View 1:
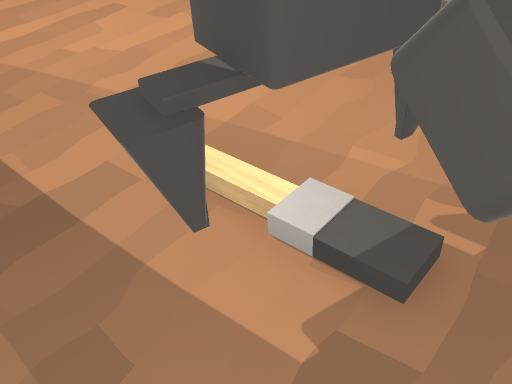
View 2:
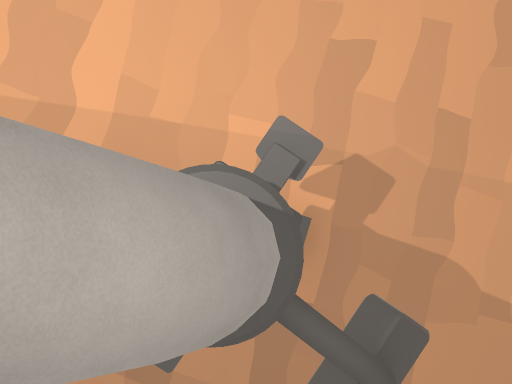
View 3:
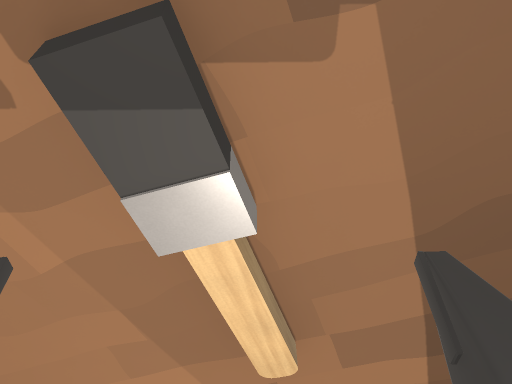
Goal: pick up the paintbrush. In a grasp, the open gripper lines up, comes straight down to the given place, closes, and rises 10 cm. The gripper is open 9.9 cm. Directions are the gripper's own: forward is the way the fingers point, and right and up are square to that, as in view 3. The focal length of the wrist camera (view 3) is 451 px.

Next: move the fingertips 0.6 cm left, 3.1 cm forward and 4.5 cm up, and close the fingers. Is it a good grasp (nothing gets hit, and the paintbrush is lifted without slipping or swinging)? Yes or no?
No
